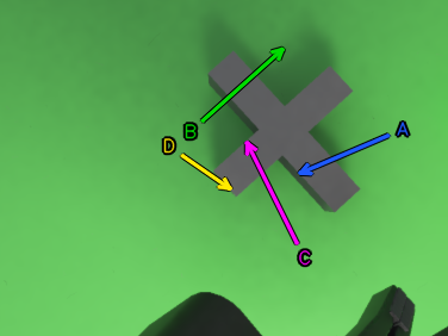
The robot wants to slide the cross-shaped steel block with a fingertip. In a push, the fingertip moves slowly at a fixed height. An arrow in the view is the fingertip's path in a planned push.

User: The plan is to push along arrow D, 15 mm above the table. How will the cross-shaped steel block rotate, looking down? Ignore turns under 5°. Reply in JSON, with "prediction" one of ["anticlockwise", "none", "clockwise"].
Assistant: {"prediction": "anticlockwise"}
